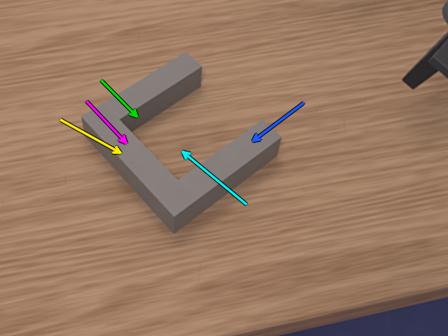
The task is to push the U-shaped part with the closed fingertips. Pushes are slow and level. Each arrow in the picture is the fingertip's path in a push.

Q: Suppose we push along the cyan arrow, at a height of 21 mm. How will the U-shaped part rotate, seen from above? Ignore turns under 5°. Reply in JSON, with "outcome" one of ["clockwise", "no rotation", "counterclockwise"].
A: {"outcome": "no rotation"}
